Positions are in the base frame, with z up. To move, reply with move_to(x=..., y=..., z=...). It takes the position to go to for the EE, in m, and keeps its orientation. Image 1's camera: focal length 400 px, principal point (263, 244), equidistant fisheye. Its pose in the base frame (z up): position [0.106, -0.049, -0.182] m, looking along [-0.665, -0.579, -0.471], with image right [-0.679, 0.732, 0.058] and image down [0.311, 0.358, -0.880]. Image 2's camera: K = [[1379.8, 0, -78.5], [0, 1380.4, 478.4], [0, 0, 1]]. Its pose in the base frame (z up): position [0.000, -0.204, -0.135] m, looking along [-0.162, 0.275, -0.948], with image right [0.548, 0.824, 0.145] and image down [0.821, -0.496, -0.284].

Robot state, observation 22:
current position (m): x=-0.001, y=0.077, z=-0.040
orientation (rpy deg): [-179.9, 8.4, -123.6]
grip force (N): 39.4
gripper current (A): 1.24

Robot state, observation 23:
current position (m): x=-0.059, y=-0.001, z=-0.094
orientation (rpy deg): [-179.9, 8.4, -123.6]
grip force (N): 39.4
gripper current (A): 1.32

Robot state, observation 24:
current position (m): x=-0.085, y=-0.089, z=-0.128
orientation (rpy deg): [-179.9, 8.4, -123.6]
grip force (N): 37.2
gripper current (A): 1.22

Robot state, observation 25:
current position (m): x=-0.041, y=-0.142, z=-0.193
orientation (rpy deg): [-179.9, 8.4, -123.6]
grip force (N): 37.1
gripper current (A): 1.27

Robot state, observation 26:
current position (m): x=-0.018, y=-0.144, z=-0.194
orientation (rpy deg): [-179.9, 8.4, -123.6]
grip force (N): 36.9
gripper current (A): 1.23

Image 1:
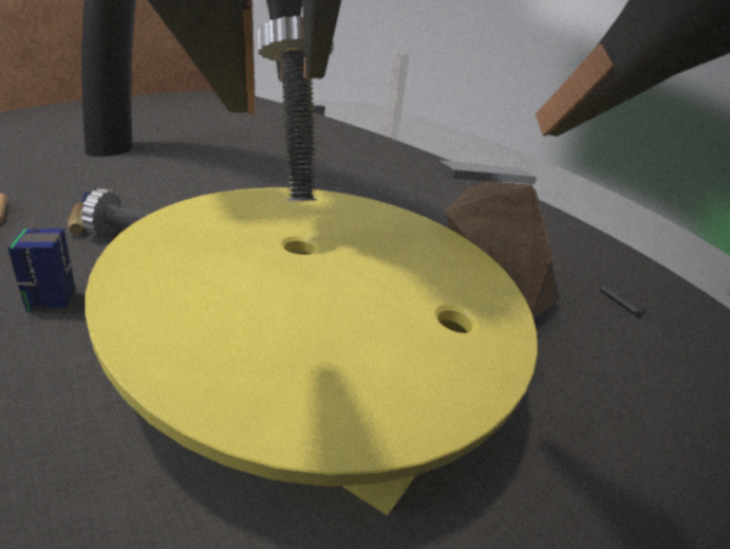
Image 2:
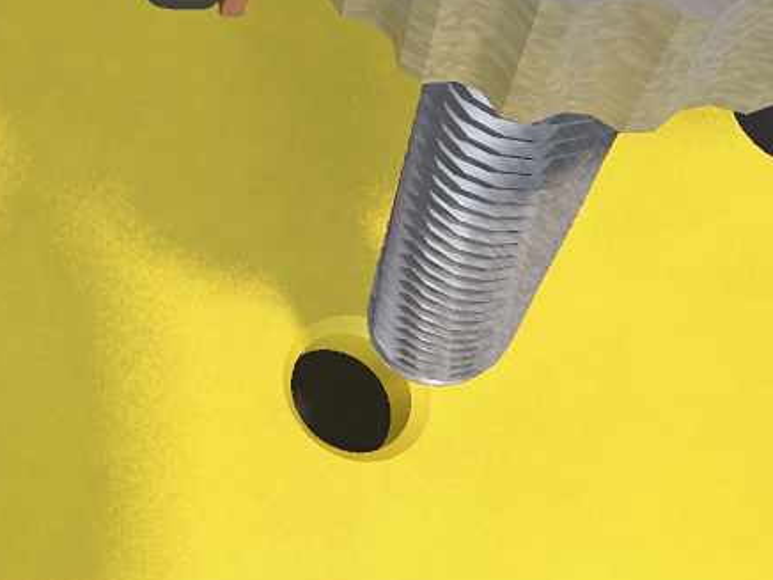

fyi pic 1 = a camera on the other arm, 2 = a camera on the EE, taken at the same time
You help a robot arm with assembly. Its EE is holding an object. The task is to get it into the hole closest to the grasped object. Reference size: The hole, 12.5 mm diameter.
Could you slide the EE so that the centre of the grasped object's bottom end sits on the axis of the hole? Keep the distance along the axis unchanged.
move_to(x=-0.018, y=-0.142, z=-0.194)

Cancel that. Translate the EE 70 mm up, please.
move_to(x=-0.018, y=-0.144, z=-0.124)

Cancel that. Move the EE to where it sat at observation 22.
move_to(x=-0.001, y=0.077, z=-0.040)
